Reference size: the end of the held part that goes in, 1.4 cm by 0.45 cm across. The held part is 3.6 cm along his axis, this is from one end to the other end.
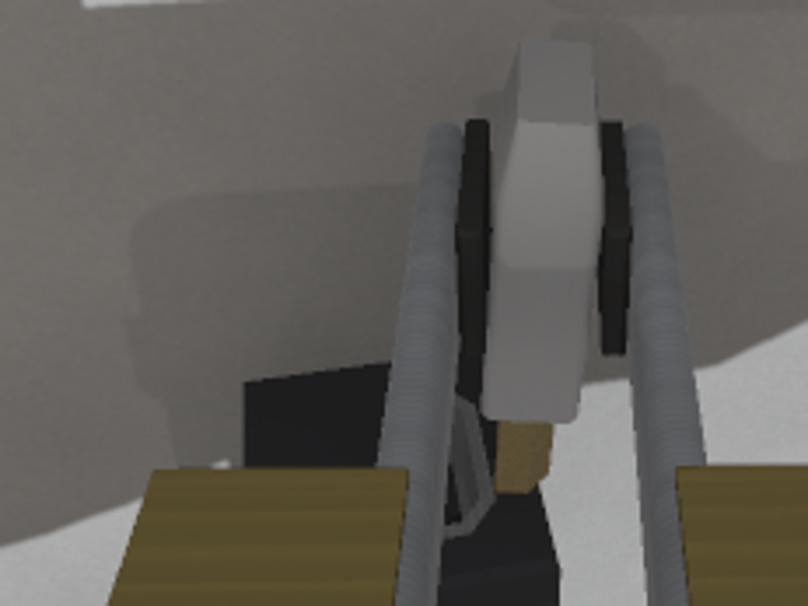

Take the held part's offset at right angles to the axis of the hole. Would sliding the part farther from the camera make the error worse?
Yes
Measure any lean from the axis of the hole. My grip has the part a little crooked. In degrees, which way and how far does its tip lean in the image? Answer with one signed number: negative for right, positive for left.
3°
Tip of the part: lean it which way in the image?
Right
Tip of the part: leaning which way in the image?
Left
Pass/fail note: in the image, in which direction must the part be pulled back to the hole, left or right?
Left
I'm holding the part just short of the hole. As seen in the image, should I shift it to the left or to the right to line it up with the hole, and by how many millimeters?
To the left, 6.8 mm
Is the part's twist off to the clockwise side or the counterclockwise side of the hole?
clockwise
